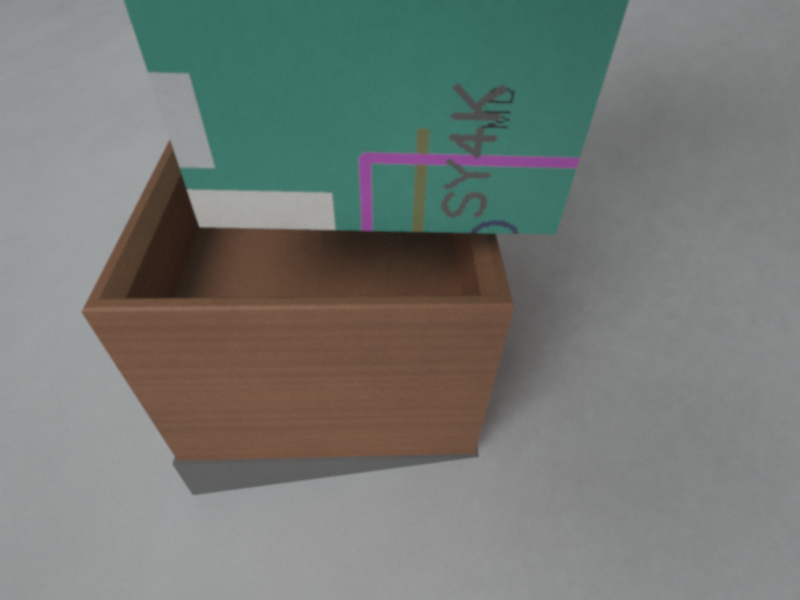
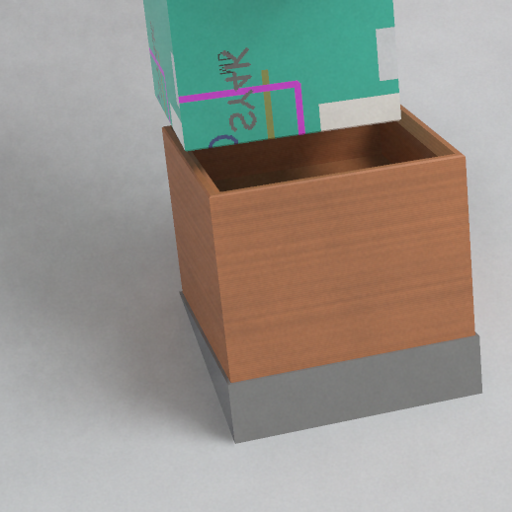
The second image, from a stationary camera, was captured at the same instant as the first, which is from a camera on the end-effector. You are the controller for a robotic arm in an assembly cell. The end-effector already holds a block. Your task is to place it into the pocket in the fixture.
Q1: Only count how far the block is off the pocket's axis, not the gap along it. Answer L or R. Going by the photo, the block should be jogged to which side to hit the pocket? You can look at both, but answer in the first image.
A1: L
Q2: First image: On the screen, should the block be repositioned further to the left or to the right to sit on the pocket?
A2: It should be repositioned further to the left.
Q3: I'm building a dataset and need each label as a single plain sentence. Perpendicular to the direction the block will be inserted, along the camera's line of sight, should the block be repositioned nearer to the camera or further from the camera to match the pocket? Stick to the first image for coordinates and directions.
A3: It should be repositioned nearer to the camera.
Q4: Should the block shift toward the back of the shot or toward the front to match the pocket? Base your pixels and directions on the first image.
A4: Toward the front
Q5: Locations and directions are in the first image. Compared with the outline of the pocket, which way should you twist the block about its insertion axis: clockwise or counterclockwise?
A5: Twist it counterclockwise.
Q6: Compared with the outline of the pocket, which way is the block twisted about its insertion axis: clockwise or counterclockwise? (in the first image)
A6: It's twisted clockwise.
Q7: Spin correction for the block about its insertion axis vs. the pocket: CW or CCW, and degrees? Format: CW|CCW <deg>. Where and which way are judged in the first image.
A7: CCW 2
